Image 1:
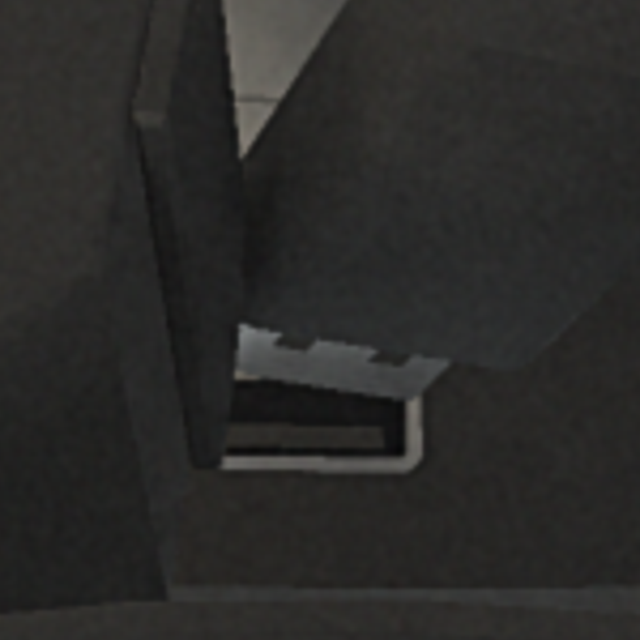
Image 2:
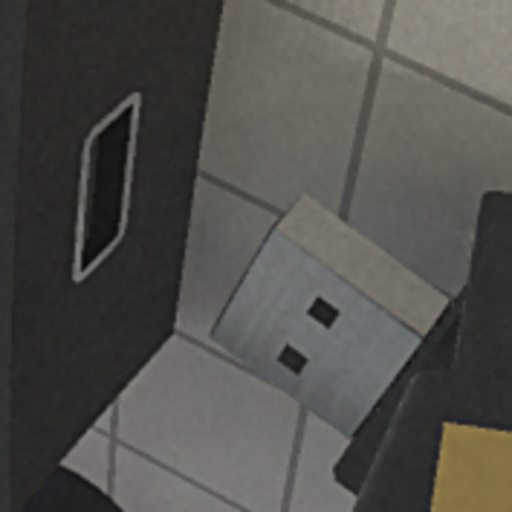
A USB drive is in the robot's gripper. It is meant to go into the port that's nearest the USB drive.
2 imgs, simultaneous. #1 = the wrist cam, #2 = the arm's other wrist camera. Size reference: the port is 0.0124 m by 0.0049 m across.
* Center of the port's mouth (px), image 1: x=302, y=418
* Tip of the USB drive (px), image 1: x=312, y=348
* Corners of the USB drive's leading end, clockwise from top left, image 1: x=209, y=292, x=416, y=328, x=414, y=403, x=203, y=369
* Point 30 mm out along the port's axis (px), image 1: x=336, y=222
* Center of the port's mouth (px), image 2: x=105, y=189
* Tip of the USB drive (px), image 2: x=253, y=265
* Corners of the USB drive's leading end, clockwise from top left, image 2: x=303, y=189, x=237, y=300, x=205, y=337, x=270, y=226
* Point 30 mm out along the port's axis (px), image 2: x=496, y=395
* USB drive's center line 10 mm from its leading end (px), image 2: x=376, y=355
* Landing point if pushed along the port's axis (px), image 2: x=106, y=187
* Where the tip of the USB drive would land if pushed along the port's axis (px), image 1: x=301, y=416
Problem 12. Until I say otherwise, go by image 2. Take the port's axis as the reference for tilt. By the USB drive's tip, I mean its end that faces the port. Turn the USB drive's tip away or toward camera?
away
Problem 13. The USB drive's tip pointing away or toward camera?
toward
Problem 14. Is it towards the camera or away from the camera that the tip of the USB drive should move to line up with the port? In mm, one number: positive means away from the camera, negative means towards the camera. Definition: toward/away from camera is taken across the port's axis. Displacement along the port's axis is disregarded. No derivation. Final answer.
0
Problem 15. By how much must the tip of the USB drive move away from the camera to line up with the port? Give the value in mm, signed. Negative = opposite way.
0
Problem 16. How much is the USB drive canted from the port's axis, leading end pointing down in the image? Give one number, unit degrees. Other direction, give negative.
-8
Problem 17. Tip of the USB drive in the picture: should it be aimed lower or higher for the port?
lower
